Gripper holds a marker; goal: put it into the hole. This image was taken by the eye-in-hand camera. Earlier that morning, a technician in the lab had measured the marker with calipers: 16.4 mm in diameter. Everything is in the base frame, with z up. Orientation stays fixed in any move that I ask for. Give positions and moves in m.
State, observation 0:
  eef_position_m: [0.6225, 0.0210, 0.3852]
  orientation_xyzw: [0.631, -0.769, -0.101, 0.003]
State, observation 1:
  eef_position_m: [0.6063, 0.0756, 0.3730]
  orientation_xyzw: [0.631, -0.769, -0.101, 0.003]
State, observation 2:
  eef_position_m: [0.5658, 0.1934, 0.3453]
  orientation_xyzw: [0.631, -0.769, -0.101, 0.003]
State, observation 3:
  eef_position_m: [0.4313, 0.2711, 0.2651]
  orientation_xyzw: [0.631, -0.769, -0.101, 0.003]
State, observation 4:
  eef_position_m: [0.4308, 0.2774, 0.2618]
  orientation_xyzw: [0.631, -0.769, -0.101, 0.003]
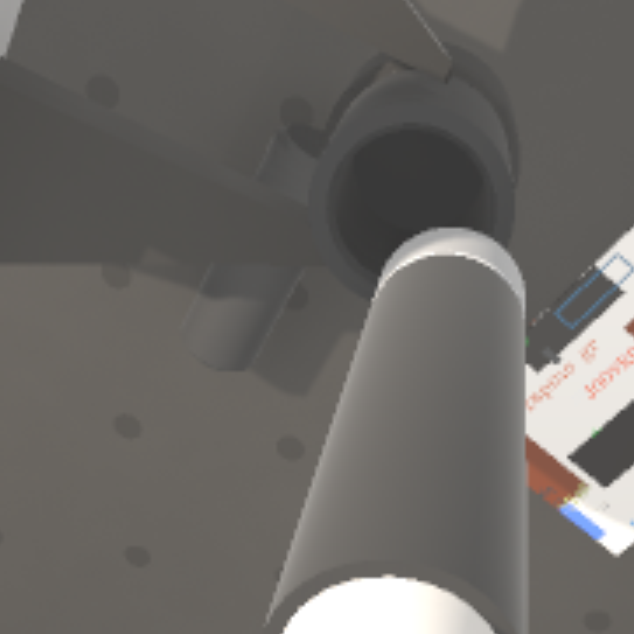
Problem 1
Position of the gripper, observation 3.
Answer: [0.4313, 0.2711, 0.2651]
